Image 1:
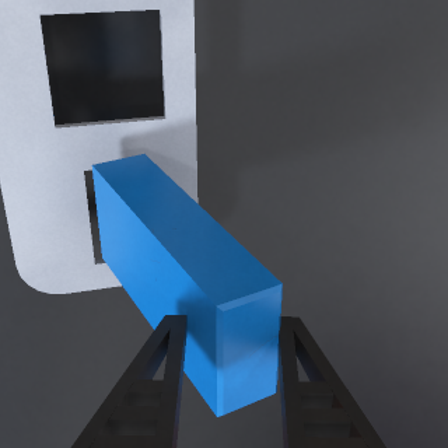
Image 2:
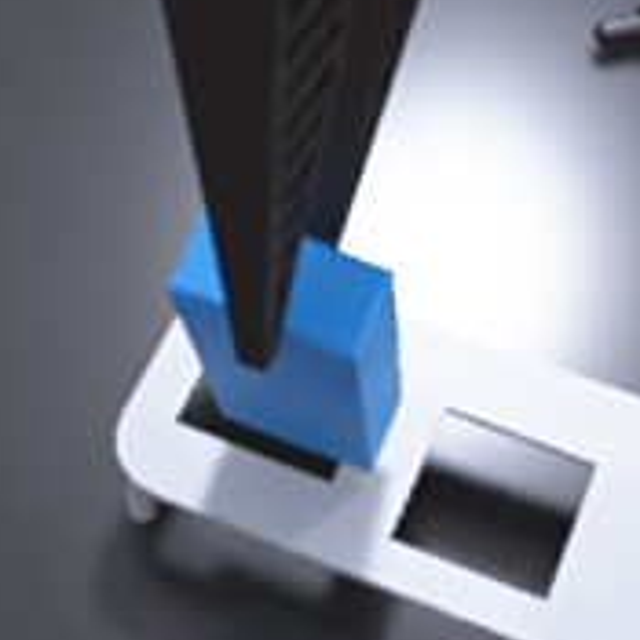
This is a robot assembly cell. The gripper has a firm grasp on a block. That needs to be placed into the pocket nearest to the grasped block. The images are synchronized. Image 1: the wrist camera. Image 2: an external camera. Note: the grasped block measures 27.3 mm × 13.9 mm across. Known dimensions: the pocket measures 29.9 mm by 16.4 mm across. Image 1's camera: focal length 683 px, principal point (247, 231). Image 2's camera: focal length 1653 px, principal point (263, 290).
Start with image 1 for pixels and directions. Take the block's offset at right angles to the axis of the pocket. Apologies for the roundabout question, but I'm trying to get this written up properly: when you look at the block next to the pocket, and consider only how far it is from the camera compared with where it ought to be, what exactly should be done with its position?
Move it farther from the camera

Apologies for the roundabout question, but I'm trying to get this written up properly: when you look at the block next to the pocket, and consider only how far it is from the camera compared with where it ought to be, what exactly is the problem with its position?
It's too close to the camera

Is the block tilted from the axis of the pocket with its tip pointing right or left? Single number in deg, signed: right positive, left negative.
-15

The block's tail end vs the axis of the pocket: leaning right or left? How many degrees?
15° right
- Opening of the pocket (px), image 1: (119, 216)
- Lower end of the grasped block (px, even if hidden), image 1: (121, 205)
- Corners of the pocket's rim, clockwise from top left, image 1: (83, 170), (146, 164), (152, 256), (94, 264)
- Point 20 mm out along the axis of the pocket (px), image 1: (128, 255)
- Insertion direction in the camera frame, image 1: [-0.26, -0.52, 0.82]
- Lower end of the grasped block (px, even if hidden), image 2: (312, 408)
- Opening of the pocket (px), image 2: (270, 414)
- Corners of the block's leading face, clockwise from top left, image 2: (258, 351), (396, 403), (369, 468), (230, 413)
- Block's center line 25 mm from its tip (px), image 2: (302, 367)
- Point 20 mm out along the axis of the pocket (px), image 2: (271, 355)
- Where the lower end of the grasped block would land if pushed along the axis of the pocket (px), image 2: (311, 431)
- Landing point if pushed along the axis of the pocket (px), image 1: (118, 191)
